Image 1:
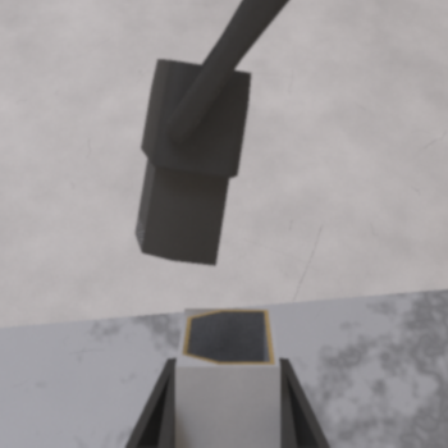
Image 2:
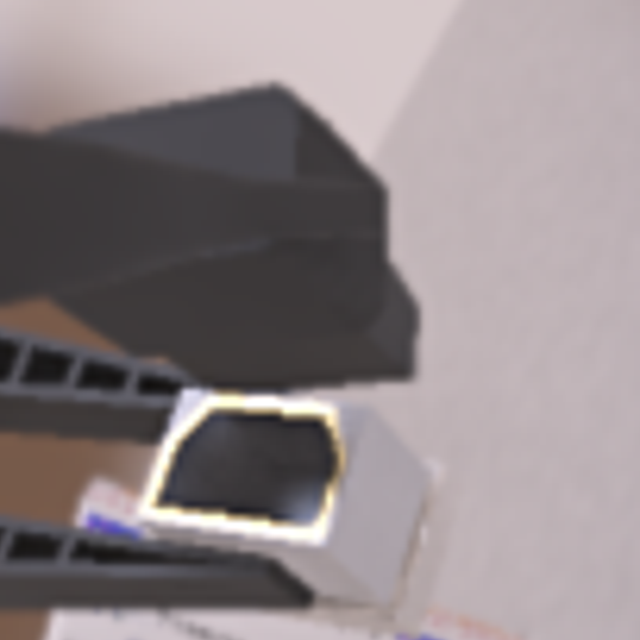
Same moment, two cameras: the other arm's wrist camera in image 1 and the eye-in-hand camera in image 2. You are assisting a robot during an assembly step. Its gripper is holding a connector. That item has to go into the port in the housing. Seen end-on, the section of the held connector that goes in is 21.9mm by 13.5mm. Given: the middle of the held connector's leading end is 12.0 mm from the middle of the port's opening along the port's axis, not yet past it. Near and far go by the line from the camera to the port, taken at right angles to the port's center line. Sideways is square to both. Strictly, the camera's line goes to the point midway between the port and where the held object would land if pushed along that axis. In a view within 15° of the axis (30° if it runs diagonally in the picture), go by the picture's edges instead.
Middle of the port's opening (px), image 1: [228, 335]
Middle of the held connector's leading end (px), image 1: [172, 247]
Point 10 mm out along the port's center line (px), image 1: [228, 278]
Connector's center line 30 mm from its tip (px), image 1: [197, 93]
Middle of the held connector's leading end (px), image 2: [322, 329]
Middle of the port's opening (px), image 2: [250, 463]
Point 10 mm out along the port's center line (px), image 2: [206, 422]
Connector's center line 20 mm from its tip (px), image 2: [233, 253]
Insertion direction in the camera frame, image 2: [0.49, 0.50, 0.71]
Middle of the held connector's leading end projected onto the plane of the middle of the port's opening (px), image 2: [369, 384]
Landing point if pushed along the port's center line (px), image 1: [171, 310]
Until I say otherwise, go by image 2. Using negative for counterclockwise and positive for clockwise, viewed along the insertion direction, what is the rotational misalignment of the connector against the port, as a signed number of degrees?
-11°
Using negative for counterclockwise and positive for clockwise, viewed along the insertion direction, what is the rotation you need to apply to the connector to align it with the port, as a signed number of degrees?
+11°
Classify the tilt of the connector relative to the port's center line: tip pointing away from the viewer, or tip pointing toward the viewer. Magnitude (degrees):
Away, 9°
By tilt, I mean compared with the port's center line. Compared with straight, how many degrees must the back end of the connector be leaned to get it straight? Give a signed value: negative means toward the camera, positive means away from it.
+9°
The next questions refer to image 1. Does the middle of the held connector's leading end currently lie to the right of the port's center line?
No
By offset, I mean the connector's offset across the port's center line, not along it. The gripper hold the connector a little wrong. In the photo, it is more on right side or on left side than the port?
Left side
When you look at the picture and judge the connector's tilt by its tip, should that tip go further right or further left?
The tip should go further right.
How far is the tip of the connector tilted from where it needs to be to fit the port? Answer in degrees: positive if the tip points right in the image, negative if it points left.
-9°
